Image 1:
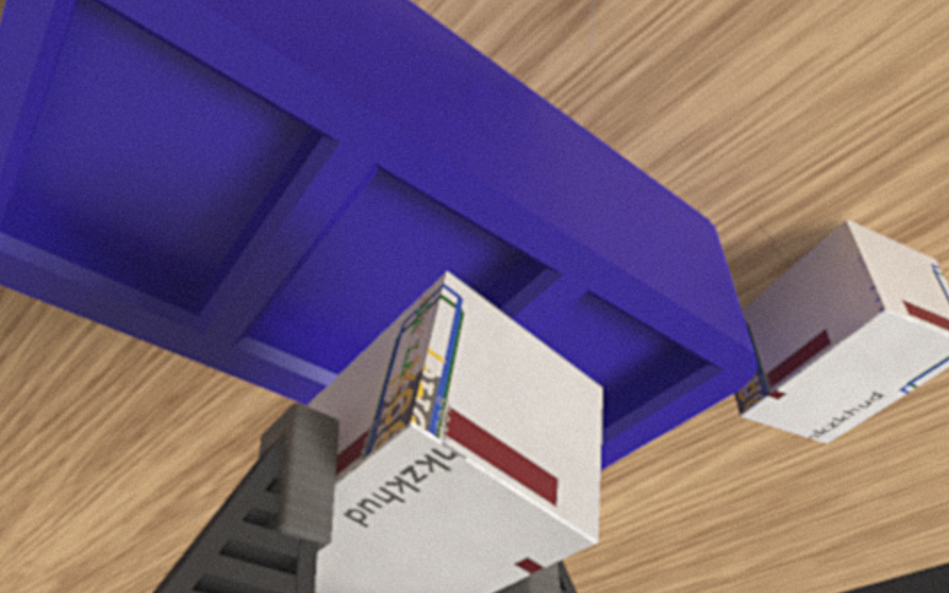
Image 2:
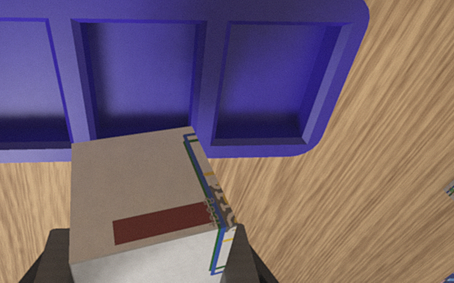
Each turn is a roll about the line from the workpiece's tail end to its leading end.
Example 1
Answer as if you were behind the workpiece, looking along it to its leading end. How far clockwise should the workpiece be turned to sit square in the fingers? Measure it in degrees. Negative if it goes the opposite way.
0.0
